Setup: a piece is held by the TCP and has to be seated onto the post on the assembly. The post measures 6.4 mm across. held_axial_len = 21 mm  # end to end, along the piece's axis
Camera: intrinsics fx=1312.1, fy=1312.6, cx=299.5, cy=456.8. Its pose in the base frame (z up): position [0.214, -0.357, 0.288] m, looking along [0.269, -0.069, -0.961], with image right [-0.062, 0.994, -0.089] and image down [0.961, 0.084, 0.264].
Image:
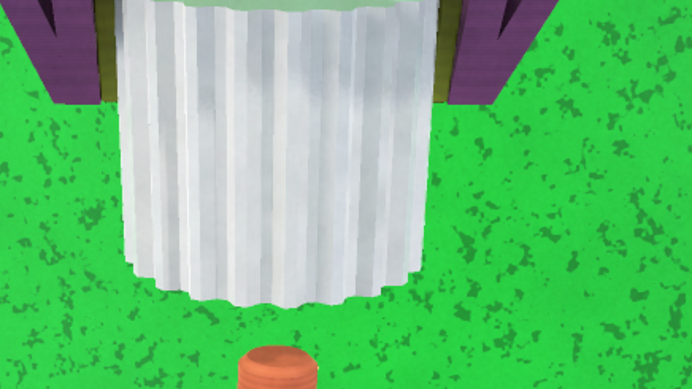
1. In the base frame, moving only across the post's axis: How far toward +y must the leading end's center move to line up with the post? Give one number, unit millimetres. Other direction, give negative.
1.1
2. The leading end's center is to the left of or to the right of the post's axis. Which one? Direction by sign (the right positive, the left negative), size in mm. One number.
-0.7
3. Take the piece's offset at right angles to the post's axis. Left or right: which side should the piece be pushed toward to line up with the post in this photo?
right
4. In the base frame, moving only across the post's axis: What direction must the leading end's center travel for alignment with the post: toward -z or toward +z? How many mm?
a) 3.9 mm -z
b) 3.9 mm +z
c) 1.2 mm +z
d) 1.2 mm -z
b
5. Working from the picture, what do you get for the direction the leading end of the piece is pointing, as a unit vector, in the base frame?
[0.98, 0.02, -0.22]
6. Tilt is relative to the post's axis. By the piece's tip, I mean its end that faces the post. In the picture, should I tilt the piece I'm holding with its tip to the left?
Yes
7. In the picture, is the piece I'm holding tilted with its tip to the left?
No
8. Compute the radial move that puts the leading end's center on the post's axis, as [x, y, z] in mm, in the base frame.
[0.6, 1.1, 3.9]
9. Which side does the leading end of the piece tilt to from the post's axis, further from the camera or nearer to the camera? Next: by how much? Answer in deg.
Further, 3.4°
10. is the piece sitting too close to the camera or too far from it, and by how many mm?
too far from the camera, 4.0 mm
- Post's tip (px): (278, 356)
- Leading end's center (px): (274, 253)
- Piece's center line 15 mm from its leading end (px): (276, 61)
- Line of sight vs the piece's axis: 70.7°
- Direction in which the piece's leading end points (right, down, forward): [-0.02, 0.88, 0.47]
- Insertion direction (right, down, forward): [-0.05, 0.91, 0.42]
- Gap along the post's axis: 7.2 mm
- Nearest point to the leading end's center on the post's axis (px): (282, 268)
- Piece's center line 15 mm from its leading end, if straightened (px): (282, 59)
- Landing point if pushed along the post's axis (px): (270, 338)
